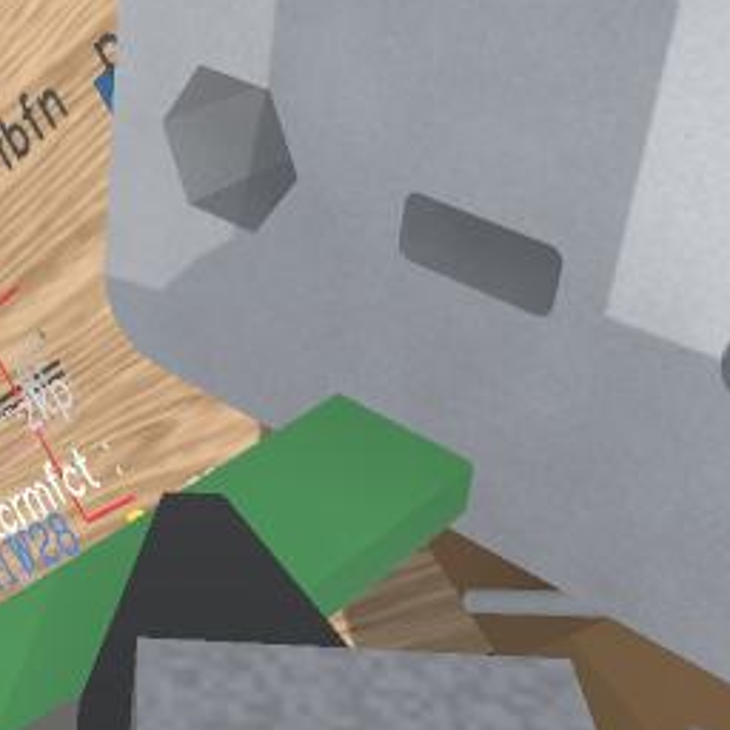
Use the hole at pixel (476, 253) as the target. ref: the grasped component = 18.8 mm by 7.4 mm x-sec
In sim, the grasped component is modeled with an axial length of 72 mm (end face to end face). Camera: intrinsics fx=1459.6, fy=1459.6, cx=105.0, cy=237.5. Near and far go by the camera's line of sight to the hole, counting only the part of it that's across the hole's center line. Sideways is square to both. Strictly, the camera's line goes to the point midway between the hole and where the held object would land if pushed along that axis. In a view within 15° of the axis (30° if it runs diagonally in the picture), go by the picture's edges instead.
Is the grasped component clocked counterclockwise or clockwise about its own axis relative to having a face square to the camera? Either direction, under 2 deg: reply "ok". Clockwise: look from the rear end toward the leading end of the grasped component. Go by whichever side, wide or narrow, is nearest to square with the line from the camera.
Counterclockwise

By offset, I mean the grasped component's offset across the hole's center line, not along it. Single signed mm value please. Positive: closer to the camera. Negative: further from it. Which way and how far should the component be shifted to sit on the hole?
15.0

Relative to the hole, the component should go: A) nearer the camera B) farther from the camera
A

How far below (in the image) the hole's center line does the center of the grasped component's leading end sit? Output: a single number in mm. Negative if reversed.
+13.8

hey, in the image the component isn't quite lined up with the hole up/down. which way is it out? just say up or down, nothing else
down

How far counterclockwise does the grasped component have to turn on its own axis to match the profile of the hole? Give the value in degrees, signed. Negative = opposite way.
0
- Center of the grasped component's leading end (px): [397, 452]
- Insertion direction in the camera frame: [0.70, -0.30, 0.65]
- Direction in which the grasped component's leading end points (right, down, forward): [0.70, -0.30, 0.65]
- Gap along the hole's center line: 12.9 mm
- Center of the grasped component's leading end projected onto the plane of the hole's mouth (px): [459, 409]
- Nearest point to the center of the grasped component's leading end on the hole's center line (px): [412, 290]
